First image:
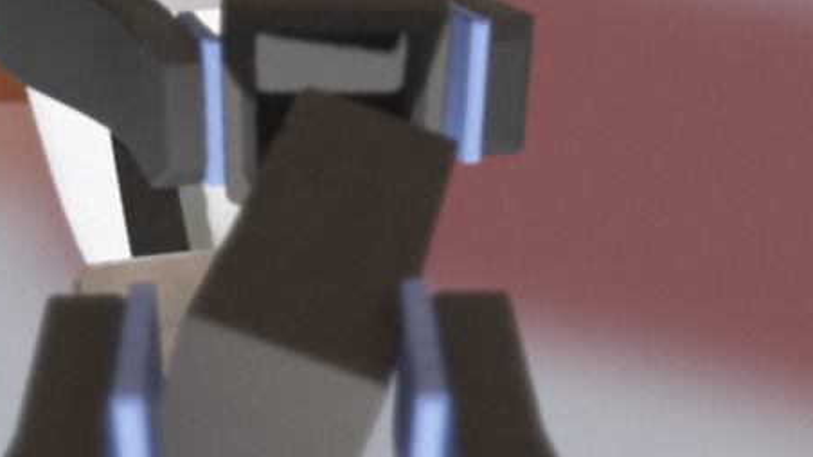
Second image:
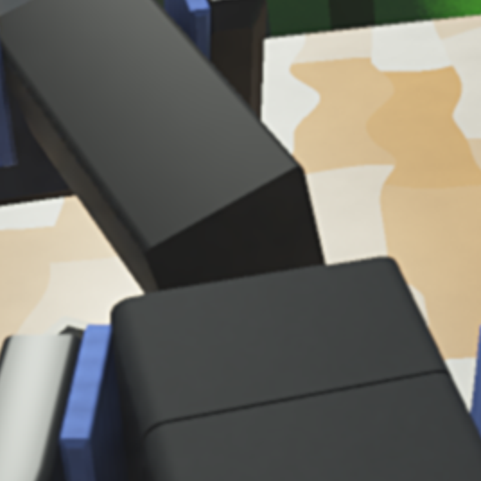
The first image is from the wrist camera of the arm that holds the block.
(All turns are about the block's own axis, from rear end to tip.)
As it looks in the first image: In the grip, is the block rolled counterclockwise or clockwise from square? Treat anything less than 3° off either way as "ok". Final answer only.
clockwise

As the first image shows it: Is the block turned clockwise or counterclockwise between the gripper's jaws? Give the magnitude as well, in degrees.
clockwise, 15°

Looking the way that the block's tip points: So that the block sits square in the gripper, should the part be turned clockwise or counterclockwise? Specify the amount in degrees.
counterclockwise, 15°
